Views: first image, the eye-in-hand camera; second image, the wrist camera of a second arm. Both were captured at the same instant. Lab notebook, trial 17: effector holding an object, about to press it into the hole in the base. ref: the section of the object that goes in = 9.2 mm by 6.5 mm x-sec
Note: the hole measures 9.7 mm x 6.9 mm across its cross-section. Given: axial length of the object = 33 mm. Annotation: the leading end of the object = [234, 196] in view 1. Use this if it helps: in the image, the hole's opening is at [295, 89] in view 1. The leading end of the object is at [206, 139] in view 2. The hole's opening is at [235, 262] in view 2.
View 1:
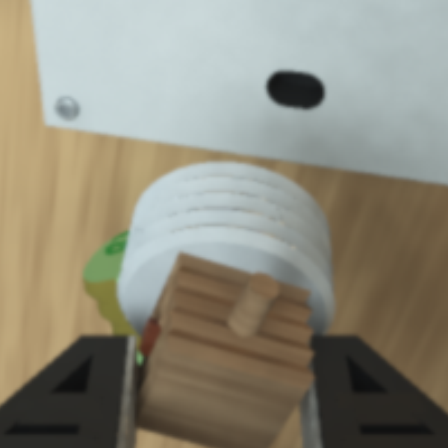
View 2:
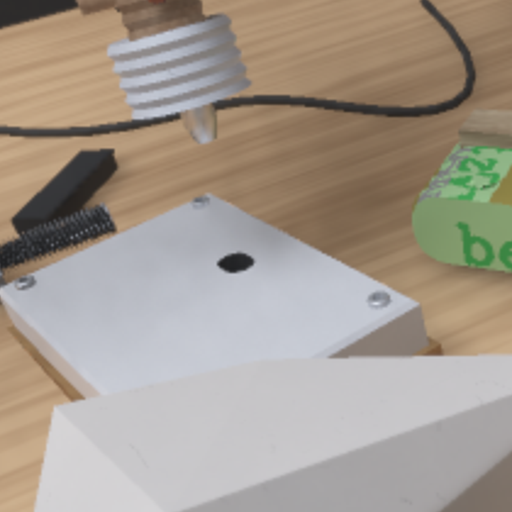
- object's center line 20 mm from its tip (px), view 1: [225, 310]
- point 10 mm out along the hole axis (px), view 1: [284, 122]
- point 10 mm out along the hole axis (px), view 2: [221, 220]
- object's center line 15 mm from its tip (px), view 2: [177, 59]
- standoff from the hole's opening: 2.77 cm
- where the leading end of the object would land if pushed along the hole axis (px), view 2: [249, 265]
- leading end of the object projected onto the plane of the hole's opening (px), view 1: [272, 93]
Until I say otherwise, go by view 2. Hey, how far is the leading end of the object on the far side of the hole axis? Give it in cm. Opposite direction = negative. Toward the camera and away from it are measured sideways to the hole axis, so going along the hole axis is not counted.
-0.29
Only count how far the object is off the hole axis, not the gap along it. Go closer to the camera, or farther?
Farther.
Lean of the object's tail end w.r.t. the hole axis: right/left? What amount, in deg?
1.3 degrees left
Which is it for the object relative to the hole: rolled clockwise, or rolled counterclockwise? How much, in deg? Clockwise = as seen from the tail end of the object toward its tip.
19.1 degrees clockwise
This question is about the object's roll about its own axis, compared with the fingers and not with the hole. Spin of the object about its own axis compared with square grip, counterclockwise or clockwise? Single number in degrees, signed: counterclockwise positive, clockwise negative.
-19.2
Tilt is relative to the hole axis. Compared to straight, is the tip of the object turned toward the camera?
Yes
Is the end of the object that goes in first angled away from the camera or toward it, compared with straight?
toward
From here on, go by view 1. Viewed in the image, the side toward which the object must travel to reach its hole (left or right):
Right
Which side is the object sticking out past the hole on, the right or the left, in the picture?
left
